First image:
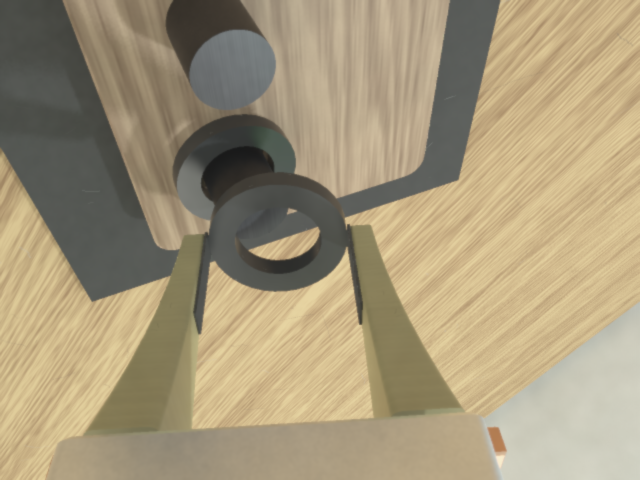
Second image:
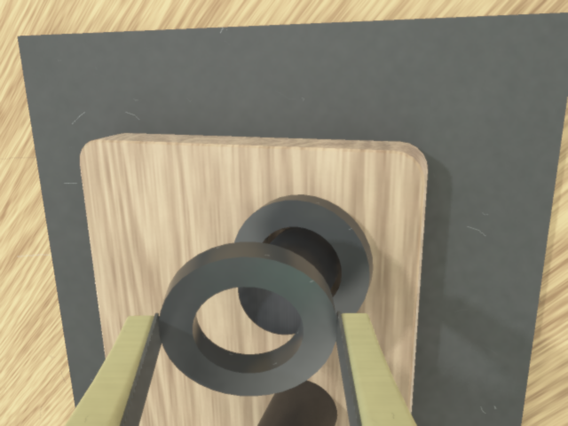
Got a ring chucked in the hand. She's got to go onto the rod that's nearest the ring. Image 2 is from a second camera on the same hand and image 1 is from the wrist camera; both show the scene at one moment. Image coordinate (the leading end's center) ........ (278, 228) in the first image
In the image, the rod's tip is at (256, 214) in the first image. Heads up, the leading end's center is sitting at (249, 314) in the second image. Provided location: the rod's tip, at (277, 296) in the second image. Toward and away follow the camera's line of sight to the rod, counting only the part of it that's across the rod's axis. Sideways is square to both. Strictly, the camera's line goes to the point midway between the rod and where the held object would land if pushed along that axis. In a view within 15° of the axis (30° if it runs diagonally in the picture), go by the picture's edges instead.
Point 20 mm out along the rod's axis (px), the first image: (277, 260)
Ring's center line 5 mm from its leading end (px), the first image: (278, 238)
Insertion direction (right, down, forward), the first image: [-0.38, -0.71, 0.60]
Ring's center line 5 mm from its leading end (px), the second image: (248, 327)
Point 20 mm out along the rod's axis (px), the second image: (248, 335)
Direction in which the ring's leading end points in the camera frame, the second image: [0.00, -0.46, 0.89]
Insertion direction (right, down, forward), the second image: [0.32, -0.28, 0.90]
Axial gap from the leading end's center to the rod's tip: 9.1 mm
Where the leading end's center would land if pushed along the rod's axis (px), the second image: (262, 297)
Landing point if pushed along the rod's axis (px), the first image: (268, 208)

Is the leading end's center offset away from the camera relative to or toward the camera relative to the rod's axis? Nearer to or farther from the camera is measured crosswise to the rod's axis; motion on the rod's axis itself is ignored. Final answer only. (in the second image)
Away

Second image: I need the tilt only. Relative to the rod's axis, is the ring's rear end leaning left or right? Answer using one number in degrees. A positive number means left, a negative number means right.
-22

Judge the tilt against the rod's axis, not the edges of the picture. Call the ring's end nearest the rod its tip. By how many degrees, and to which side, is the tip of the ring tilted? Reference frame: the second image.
22° to the left
